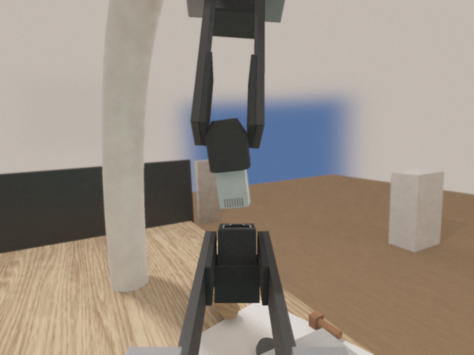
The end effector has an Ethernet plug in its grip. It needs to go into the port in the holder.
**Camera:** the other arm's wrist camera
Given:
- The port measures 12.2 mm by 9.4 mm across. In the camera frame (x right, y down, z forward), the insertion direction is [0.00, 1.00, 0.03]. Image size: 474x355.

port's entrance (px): (237, 226)
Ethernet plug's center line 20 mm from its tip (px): (229, 157)
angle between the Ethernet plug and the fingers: 34°
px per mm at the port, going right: 2.1
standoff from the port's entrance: 12.8 mm
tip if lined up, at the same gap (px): (237, 199)
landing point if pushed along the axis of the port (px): (235, 236)
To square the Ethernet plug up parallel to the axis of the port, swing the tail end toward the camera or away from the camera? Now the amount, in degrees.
away, 9°
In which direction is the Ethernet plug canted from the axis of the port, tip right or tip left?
right
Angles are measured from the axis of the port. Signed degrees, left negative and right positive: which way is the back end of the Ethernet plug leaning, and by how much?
-7°
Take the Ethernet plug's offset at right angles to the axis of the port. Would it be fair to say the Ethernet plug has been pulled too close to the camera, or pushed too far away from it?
pulled
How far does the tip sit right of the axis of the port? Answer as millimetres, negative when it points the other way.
-0.6
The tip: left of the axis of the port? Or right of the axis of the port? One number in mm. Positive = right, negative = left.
-0.6
